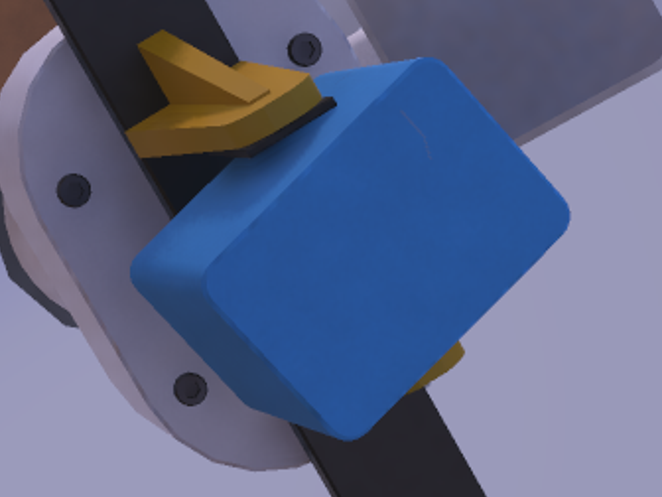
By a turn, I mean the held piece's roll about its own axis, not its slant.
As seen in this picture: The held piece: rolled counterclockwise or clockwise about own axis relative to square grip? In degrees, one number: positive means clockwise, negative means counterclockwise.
-12.8
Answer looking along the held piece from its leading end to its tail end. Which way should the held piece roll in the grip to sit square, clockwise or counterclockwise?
clockwise
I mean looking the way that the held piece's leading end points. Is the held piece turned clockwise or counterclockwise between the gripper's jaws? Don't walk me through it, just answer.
clockwise
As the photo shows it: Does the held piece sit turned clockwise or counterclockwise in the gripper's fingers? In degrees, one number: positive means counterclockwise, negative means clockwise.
12.8
